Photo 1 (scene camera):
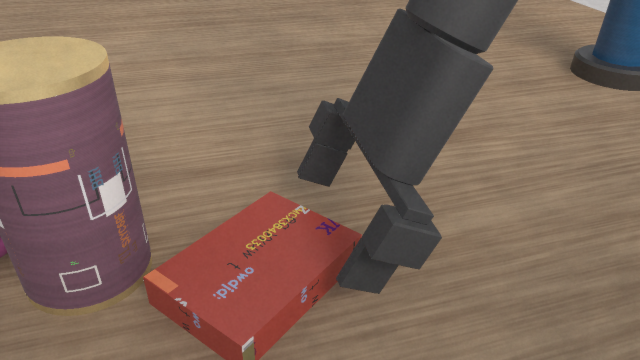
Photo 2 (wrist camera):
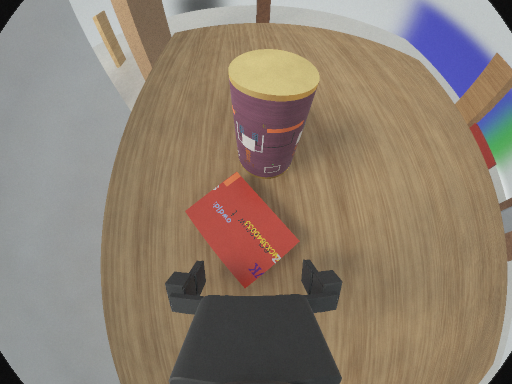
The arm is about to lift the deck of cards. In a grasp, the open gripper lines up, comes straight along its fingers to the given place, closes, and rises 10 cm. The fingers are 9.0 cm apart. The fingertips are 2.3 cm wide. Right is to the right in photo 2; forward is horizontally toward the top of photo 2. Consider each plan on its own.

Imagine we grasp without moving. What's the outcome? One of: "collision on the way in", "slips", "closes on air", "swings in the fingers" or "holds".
slips

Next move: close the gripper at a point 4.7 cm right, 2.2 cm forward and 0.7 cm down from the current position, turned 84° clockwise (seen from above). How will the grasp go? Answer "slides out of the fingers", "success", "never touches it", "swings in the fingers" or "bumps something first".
slides out of the fingers

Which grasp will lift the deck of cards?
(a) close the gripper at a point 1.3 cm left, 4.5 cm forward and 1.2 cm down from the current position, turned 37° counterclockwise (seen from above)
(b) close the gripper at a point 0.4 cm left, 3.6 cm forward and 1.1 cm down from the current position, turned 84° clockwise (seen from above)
(a)

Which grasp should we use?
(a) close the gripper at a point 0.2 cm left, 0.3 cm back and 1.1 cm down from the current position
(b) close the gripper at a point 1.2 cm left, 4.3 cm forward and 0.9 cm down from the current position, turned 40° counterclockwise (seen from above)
(b)

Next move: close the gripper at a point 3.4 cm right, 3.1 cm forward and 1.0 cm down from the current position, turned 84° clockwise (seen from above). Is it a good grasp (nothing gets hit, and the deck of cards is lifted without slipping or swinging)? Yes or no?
No

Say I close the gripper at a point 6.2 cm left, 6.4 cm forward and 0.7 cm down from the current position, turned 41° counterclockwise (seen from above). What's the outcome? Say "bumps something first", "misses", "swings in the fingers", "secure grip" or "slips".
bumps something first

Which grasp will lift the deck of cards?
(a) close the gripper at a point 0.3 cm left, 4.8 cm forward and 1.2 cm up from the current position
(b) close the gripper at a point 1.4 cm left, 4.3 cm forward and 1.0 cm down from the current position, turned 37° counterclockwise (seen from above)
(b)

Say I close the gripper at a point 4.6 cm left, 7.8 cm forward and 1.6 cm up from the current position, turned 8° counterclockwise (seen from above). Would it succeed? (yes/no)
no

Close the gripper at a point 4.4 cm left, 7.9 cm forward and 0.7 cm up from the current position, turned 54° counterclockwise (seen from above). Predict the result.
A finger hits the can on the way in.

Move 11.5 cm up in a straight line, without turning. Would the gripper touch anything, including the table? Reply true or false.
false
